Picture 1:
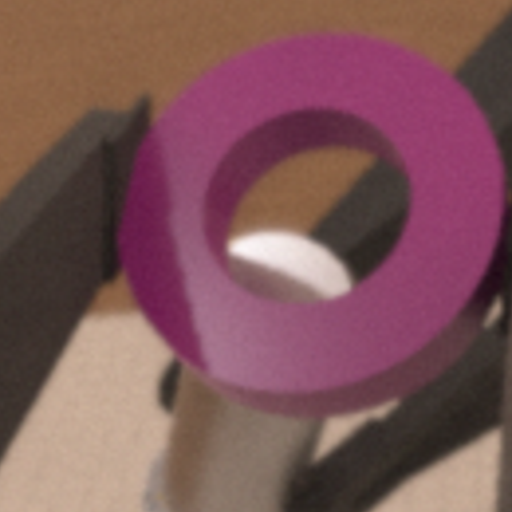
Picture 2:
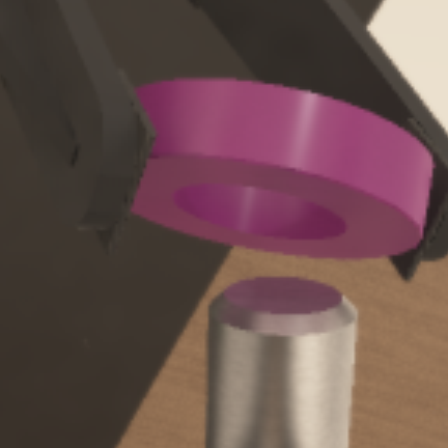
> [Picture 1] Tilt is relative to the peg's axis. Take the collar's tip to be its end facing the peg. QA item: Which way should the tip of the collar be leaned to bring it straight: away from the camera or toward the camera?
The tip should be leaned 25° toward the camera.
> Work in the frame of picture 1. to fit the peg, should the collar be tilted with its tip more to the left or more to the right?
left
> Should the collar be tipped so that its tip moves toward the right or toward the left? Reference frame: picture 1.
Its tip should move toward the left.
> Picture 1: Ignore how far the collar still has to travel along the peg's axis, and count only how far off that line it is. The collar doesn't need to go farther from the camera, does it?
Yes, it does.
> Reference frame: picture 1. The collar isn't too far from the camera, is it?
No, it isn't.
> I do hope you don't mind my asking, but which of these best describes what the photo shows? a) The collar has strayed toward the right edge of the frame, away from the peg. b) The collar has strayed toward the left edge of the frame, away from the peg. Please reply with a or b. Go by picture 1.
a
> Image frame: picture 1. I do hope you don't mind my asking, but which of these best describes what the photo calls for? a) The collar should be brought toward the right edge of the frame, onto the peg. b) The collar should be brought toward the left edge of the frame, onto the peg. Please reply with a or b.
b
